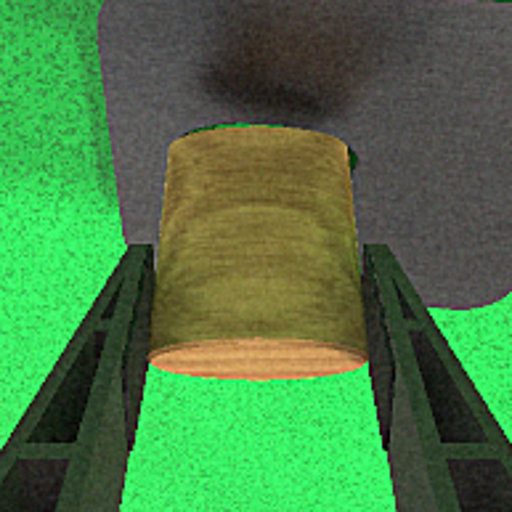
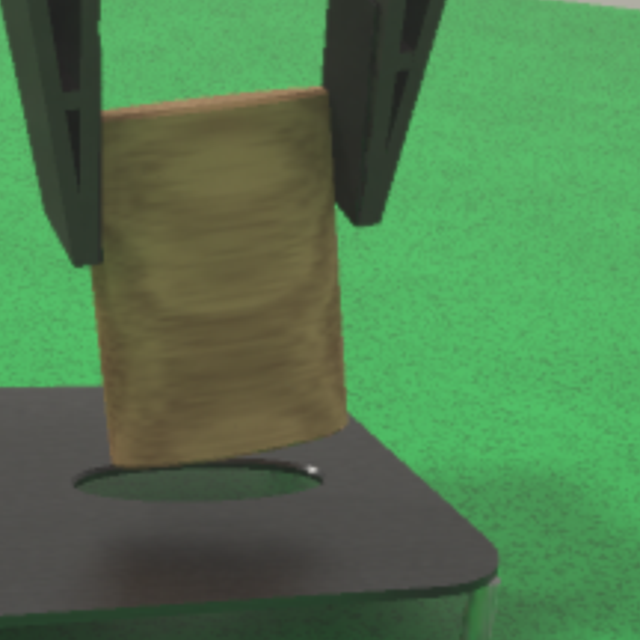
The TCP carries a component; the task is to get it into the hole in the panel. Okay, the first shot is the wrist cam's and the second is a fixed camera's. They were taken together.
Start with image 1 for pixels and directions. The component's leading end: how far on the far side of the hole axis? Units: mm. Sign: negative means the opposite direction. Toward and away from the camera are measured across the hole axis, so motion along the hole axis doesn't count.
-10.6

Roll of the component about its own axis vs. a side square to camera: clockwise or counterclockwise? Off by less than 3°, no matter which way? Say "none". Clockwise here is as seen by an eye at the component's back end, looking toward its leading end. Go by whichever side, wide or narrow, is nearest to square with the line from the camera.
none

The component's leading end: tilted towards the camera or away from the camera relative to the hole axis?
Towards

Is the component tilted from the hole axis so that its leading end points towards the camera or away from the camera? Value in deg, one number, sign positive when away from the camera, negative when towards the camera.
-6

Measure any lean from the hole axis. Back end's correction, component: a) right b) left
b

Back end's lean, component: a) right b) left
a
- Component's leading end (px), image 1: (258, 146)
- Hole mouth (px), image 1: (266, 156)
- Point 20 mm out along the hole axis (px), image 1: (255, 211)
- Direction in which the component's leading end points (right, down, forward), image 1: [0.00, -0.71, 0.70]
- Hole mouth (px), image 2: (201, 478)
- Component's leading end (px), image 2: (231, 446)
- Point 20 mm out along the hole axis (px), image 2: (210, 366)
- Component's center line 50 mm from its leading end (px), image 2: (205, 131)
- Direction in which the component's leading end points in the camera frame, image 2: [0.09, 0.93, 0.37]
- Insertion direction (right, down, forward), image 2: [-0.08, 0.89, 0.44]
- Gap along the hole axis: 10.0 mm
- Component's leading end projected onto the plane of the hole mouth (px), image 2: (226, 503)
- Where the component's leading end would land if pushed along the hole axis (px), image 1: (263, 120)

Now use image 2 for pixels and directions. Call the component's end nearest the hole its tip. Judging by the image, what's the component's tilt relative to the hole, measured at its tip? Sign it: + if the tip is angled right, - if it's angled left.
10°

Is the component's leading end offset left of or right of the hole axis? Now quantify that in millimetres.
Right, 4.6 mm

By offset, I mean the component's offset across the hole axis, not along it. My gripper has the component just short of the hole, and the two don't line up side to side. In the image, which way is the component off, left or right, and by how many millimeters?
Right, 4.6 mm
